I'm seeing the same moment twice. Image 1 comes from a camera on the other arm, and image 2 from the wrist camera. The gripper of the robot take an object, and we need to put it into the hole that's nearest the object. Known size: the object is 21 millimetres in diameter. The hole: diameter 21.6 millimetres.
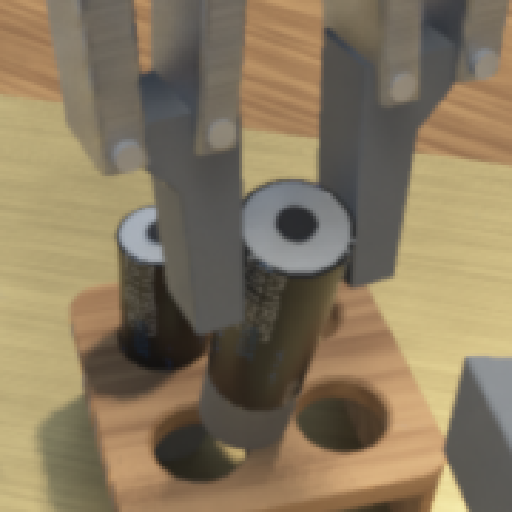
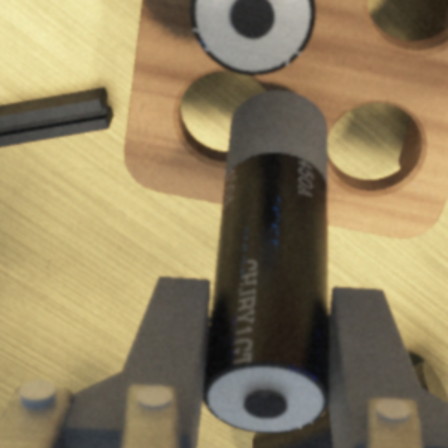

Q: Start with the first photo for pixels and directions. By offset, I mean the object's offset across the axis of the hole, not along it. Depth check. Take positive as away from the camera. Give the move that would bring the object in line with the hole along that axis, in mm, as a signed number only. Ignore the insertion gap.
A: -5.5

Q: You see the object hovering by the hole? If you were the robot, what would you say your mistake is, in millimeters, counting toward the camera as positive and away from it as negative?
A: -5.5 mm

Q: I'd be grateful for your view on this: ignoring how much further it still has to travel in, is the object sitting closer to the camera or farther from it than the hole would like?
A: farther

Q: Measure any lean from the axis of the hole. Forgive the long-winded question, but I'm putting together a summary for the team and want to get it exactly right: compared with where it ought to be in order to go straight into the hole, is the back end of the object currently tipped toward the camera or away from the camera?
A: Toward

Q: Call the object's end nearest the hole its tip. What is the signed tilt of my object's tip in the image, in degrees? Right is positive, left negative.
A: -5°

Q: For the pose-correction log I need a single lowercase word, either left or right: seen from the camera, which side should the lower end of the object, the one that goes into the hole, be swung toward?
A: right

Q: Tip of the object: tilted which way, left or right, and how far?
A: 5° to the left

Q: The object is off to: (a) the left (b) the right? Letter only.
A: b

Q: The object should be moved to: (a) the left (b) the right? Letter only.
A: a
